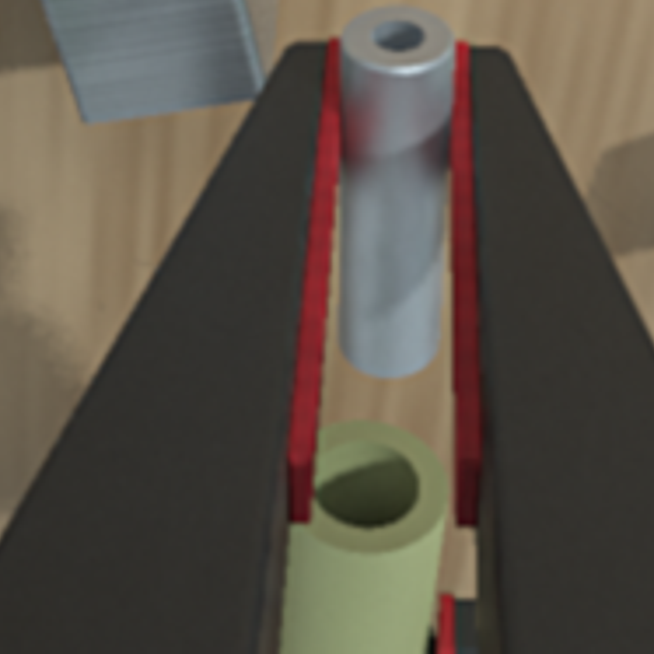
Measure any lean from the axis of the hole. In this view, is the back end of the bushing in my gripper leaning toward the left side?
Yes
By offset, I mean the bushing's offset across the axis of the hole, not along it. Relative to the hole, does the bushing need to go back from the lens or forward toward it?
Back from the lens, 3.3 mm.
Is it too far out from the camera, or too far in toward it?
Too far in toward the camera, 3.3 mm.
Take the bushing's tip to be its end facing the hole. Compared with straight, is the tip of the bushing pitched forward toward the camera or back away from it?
The tip is pitched back away from the camera.
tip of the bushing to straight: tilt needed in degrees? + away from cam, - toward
-4°
